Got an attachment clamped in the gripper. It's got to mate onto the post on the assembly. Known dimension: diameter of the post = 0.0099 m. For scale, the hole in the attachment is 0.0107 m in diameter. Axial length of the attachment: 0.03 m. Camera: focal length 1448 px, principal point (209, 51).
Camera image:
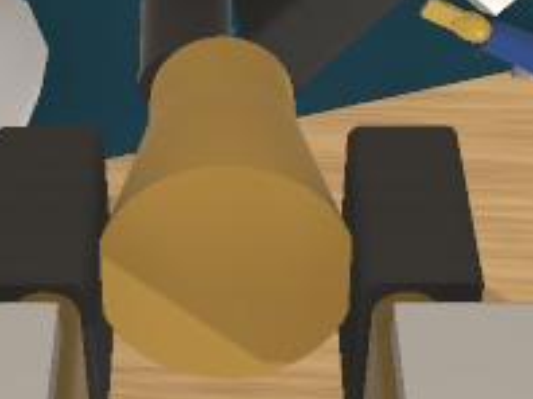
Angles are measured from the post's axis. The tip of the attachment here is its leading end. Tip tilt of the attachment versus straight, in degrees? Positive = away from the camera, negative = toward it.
+12°
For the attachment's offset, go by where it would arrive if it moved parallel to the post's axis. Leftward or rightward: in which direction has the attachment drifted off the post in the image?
Rightward
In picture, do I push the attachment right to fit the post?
No
